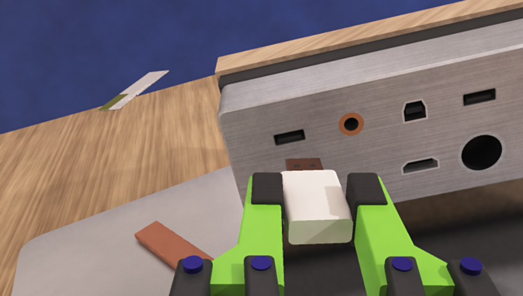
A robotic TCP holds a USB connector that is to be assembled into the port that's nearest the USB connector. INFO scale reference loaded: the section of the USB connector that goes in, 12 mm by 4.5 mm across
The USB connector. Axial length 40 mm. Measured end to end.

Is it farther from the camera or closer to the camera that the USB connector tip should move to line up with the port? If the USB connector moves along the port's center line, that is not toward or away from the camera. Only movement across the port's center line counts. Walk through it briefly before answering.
Tip at (302, 163), port at (289, 137)
Gap along the axis ≈ 29.7 mm
Pushed straight in, it lands at (296, 127)
Its miss has a component of 8.3 px closer to the camera
Scale that way ≈ 2.25 px/mm
Offset = 8.3 / 2.25 = 3.7 mm
So: farther
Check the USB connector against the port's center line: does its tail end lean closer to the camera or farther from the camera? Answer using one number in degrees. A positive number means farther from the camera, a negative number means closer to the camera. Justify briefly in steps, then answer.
Tip at (302, 163)
30 mm back along its center line: (315, 211)
If it were straight, that would be at (310, 212)
The difference has a component of 0.2 px closer to the camera
At about 2.82 px/mm, that's 0.2 / 2.82 = 0.1 mm
Its tail end leans asin(0.1 / 30) = 0° that way
So: 0
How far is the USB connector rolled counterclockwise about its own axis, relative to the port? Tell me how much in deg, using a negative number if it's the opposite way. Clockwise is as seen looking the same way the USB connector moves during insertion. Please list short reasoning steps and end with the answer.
Across its tip, its midline runs from (285, 164) to (319, 163)
Matched to the port, that would run from (285, 167) to (319, 159)
So it's rolled about 13° clockwise
So: -13
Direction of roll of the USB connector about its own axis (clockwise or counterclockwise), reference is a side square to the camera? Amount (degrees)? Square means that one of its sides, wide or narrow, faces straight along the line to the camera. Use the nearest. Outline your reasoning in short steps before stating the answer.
Across its tip, its midline runs from (285, 164) to (319, 163)
Square to the camera, that would run from (285, 168) to (319, 159)
So it's rolled about 15° clockwise
So: 15 degrees clockwise
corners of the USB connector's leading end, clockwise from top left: (285, 158), (319, 157), (319, 168), (284, 169)
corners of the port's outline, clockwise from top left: (273, 135), (303, 128), (305, 139), (275, 145)
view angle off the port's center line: 26 degrees
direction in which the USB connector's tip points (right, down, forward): [-0.06, -0.44, 0.90]
